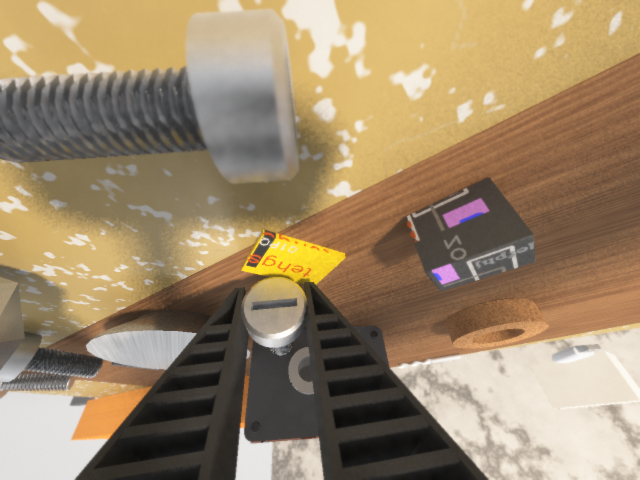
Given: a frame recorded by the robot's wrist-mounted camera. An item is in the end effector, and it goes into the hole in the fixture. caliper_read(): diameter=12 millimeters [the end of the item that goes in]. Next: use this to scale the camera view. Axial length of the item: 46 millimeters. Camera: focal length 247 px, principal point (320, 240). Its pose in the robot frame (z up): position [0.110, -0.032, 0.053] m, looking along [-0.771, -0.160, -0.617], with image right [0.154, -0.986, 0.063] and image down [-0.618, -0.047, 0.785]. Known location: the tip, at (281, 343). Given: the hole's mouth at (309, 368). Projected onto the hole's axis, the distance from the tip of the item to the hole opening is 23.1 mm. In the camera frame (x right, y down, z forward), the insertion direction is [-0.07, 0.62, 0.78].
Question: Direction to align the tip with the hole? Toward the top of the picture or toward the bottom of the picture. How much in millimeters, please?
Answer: 6.7 mm down

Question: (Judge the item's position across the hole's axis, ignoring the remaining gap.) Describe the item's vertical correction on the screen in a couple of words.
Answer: Move it down

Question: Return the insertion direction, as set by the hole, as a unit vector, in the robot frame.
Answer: [-1.00, -0.08, 0.00]

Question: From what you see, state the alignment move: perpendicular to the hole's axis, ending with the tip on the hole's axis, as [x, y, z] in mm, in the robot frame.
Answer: [1.2, -14.4, 7.7]

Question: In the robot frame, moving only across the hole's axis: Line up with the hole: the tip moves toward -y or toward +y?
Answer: -y

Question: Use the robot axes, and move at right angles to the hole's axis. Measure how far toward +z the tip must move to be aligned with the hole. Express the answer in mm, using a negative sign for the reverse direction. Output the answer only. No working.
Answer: 7.7

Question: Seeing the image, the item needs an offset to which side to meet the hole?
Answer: The right

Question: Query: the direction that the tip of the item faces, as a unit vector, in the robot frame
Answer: [-1.00, -0.08, 0.00]

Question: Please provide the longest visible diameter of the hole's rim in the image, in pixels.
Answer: 25

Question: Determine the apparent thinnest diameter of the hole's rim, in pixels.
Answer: 23

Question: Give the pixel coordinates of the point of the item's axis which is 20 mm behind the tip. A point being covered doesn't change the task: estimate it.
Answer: (278, 329)

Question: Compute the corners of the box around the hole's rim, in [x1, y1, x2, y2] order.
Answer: [298, 356, 320, 381]

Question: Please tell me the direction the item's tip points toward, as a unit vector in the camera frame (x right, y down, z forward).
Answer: [-0.07, 0.62, 0.78]

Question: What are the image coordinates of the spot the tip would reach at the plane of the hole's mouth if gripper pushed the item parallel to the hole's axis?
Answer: (283, 355)

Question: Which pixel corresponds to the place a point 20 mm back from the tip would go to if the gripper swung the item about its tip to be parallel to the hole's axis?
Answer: (278, 329)
